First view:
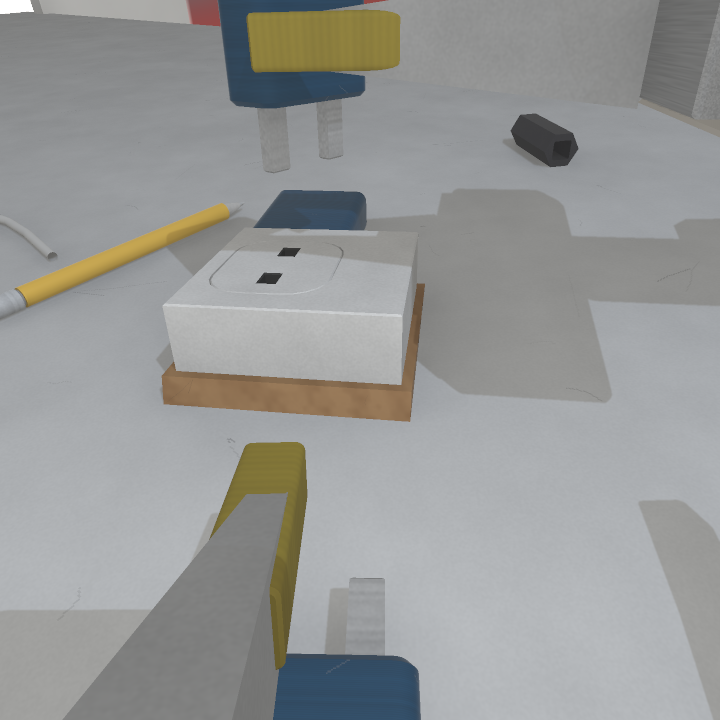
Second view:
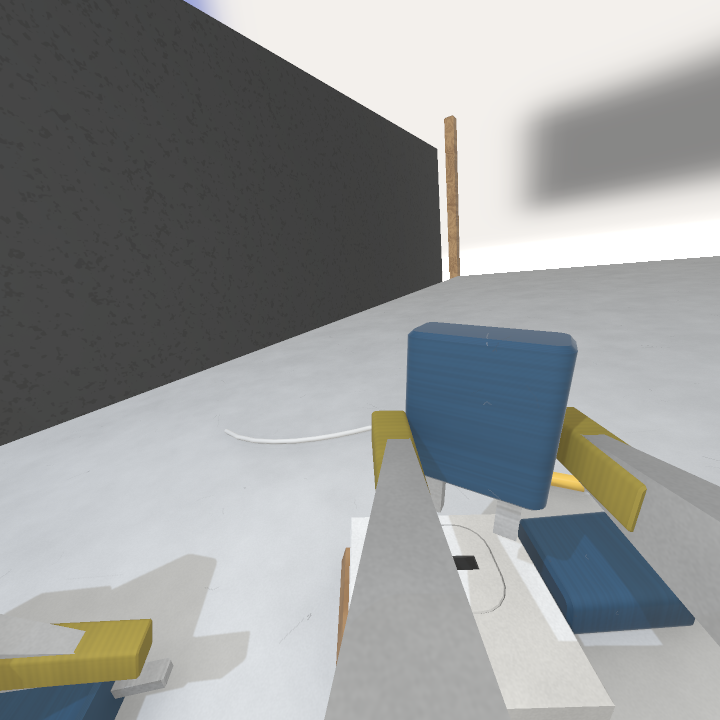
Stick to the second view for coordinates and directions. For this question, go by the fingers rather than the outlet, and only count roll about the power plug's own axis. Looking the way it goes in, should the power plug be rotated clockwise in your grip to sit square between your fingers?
No

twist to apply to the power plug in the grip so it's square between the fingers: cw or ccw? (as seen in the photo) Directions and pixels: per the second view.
ccw

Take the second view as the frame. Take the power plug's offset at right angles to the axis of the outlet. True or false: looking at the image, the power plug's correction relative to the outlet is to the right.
False

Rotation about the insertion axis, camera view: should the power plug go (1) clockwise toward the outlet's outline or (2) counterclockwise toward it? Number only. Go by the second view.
2

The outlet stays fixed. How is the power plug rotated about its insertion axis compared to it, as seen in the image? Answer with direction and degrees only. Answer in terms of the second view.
clockwise 31 degrees

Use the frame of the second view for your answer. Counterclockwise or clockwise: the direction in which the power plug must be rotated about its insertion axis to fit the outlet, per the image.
counterclockwise

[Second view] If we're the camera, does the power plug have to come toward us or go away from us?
away from us
